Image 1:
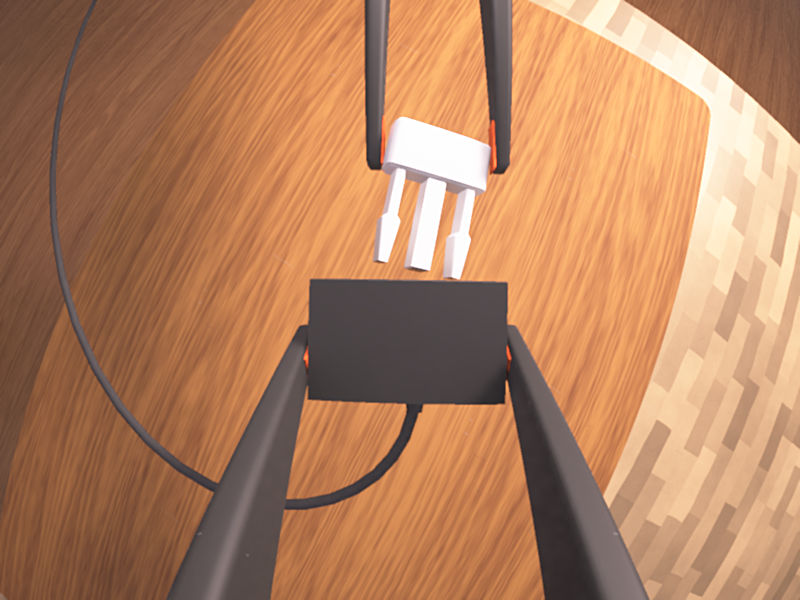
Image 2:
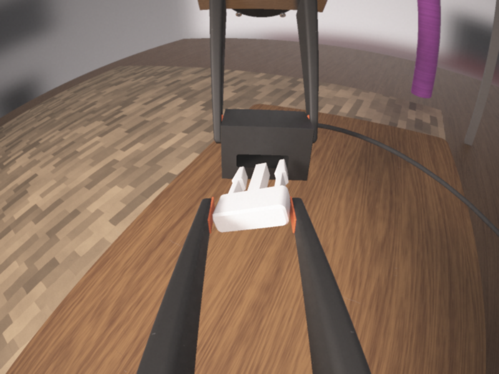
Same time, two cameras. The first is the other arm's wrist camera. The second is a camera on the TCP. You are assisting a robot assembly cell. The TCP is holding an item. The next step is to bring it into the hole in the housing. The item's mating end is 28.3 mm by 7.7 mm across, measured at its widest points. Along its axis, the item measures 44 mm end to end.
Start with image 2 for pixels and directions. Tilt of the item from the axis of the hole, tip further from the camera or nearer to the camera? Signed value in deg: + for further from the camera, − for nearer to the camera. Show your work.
If it were straight, the item would be seen about 30° from end-on
It's seen about 30° from end-on
Its back end leans 30 - 30 = 0°
Answer: 0
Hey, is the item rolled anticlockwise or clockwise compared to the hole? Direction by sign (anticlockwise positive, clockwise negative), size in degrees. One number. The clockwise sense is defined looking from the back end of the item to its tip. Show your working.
Across its tip, its midline runs from [241, 173] to [286, 165]
Matched to the hole, that would run from [240, 166] to [286, 172]
So it's rolled about 18° anticlockwise
Answer: 18
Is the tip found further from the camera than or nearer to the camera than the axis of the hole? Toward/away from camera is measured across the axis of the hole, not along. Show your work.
Image 2: tip at [263, 169], hole at [262, 161]
Image 1: tip at [416, 270], hole at [416, 286]
Let g be the gap along the axis, d the offset away from image 2's camera, and s the offset to the right in image 2
s ≈ 0.0 mm
In image 2 it looks 4.4 mm out along the axis: 0.47 g + 0.88 d = 4.4
In image 1 it looks 4.8 mm out along the axis: 1.0 g - 0.08 d + 0.01 s = 4.8
Solving: g = 5.0 mm, d = 2.3 mm
Answer: further
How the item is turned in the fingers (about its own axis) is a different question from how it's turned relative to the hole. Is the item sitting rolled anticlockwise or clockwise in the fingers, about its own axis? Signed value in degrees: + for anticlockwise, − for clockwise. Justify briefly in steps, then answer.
Across its tip, its midline runs from [241, 173] to [286, 165]
Square in the fingers, that would run from [240, 167] to [286, 171]
So it's rolled about 16° anticlockwise
Answer: 16
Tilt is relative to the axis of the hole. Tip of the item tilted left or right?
Right
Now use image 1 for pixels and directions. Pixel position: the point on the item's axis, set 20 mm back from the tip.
[428, 206]
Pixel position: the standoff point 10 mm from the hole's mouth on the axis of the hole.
[417, 252]
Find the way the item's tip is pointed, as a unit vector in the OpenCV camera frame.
[-0.19, 0.98, -0.05]
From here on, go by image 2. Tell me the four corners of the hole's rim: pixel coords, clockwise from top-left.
[236, 154], [289, 155], [287, 168], [236, 167]
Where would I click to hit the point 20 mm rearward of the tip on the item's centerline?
[257, 189]
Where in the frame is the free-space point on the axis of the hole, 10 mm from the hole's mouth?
[263, 170]
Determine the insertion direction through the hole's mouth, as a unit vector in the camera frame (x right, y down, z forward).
[-0.01, -0.55, 0.84]
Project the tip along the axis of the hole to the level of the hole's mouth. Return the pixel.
[262, 165]
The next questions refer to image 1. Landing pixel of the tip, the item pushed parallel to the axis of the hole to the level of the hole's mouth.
[415, 287]
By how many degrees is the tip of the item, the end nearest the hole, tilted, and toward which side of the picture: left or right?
10° to the left
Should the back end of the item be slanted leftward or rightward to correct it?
It should be slanted leftward.
